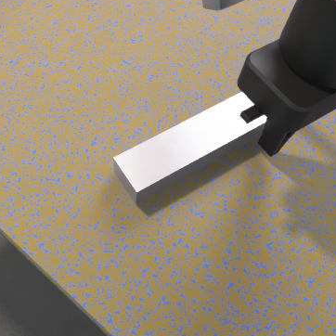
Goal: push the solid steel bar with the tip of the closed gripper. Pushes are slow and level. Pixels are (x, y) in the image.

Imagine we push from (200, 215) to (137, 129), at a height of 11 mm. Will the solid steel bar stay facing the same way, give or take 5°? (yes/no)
no
